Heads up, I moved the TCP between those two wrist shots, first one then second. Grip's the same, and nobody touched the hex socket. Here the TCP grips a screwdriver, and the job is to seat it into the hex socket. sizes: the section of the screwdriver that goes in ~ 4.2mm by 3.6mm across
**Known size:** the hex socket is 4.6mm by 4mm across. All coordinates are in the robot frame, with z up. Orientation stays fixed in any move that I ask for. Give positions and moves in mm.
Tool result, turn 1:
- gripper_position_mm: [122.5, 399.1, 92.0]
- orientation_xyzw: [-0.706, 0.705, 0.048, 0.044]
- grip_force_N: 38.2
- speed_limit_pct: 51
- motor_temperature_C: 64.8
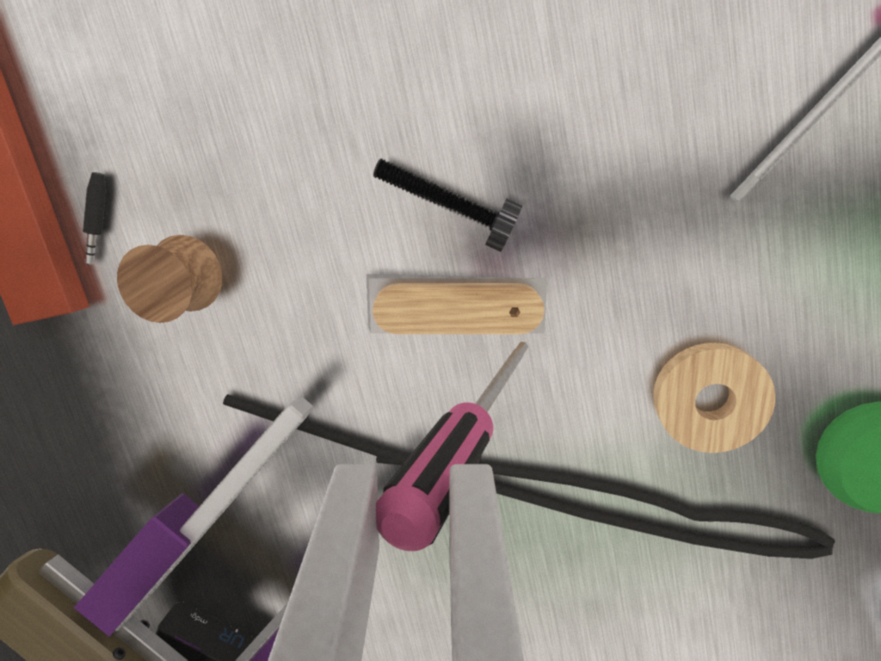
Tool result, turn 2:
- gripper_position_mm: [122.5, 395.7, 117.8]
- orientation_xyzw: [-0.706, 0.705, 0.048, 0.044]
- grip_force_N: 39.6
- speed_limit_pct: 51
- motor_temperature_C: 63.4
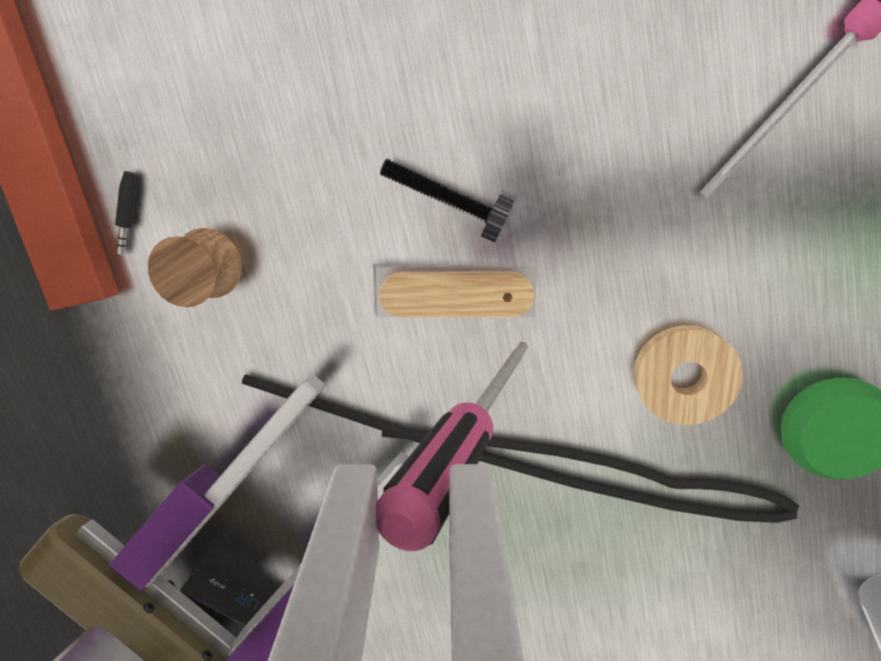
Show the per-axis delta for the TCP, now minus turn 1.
[0.0, -3.4, 25.8]
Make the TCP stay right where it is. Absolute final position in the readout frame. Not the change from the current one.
[122.5, 395.7, 117.8]
